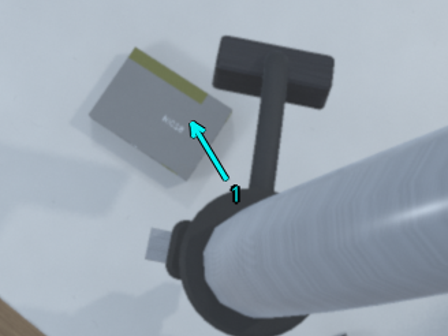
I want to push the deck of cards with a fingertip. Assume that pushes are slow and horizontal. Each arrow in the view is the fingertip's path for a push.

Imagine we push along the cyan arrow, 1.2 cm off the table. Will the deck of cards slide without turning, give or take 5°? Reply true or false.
false

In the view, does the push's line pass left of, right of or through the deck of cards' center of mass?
Right of it

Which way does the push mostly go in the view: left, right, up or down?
up

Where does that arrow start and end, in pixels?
From [225, 178] to [192, 123]
